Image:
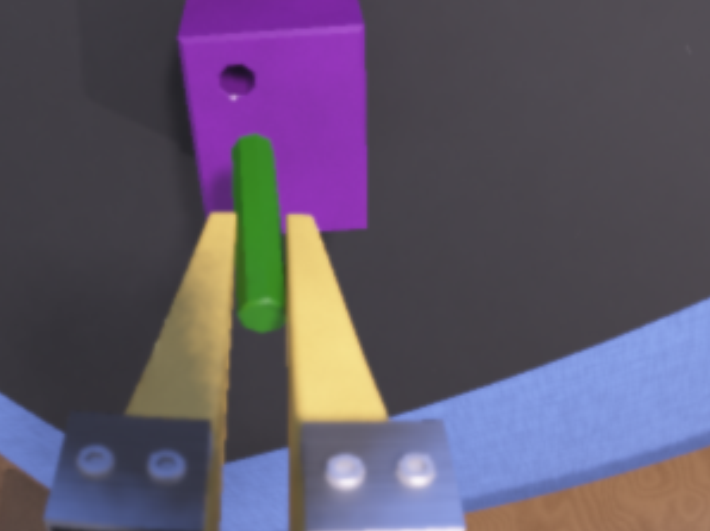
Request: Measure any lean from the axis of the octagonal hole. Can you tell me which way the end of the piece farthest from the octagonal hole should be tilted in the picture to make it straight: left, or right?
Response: Left

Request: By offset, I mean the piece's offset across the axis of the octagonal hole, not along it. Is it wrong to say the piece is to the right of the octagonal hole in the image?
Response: No

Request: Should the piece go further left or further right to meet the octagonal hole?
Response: left

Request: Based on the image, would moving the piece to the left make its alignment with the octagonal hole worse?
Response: No

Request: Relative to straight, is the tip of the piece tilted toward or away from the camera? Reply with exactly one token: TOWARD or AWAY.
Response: TOWARD
